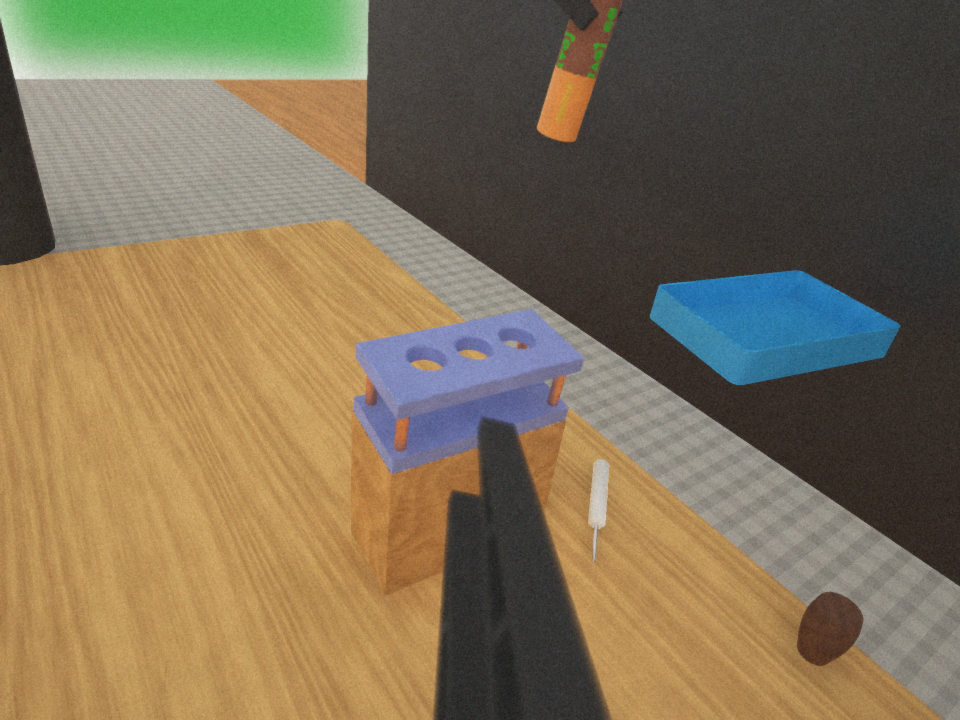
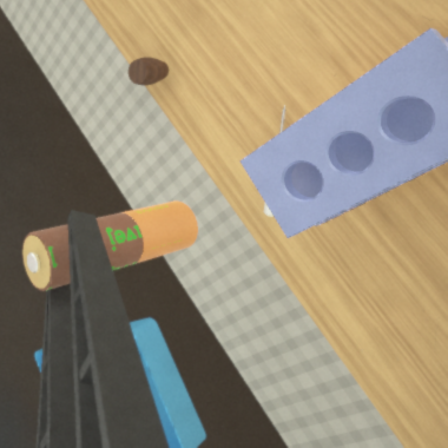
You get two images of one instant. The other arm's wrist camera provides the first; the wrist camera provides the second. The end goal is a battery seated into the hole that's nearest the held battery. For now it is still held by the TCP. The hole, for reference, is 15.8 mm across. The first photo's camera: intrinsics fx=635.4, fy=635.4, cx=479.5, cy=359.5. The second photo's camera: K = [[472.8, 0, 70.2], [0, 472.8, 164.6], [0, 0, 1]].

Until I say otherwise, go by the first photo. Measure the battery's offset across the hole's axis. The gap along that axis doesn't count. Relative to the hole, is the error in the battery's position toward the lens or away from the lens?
Away from the lens
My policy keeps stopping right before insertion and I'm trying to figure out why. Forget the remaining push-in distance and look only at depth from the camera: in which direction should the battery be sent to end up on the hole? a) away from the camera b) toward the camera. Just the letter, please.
b
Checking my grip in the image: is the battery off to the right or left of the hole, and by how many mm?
Left, 3 mm
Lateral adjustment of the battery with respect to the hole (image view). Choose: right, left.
Right
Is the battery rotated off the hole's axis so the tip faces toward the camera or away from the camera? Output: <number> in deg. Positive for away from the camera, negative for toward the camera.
-1
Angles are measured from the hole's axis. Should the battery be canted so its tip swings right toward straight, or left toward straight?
Right
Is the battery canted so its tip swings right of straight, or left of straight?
Left
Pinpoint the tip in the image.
[556, 134]
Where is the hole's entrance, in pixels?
[518, 337]
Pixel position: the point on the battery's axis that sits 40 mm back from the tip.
[595, 9]
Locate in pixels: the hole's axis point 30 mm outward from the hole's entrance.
[532, 275]
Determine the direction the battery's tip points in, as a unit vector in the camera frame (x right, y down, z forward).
[-0.25, 0.78, 0.57]
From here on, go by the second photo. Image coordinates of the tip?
[180, 224]
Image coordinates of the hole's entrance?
[301, 181]
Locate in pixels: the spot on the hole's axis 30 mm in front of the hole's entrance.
[265, 191]
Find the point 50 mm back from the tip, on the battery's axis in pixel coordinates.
[36, 261]
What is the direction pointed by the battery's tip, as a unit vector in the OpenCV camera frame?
[0.83, -0.11, 0.55]
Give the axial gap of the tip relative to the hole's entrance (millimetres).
85 mm
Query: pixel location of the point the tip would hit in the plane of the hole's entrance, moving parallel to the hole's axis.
[308, 185]
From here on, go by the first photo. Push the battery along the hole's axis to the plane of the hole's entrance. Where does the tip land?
[512, 333]
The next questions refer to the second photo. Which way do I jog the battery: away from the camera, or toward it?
away
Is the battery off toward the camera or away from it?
toward
